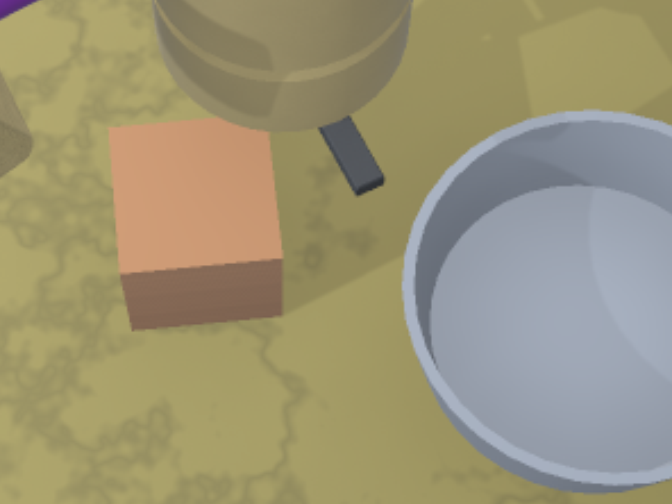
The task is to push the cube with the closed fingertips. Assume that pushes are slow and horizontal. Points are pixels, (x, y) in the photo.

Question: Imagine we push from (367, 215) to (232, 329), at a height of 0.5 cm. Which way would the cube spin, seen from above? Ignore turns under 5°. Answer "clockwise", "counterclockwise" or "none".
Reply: clockwise
